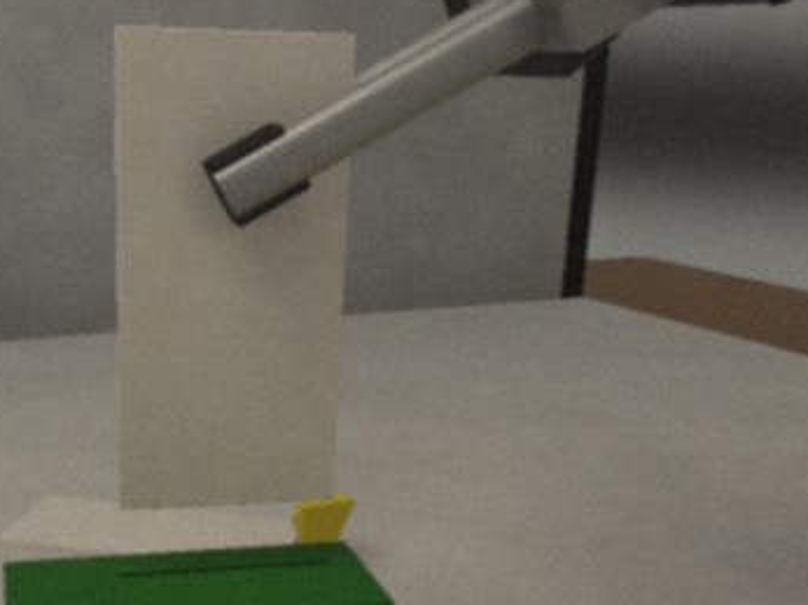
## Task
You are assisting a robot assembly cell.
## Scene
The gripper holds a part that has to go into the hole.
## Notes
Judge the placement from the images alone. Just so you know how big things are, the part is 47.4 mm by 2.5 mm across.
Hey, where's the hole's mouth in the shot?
(226, 567)
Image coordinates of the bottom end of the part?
(228, 503)
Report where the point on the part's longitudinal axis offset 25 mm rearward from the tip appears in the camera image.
(230, 392)
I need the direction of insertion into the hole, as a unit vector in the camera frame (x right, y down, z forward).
[-0.03, 0.95, 0.32]
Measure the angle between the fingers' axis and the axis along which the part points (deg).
61 degrees
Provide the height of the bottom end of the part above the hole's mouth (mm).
15.1 mm
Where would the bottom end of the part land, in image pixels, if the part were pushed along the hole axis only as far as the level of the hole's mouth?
(226, 567)
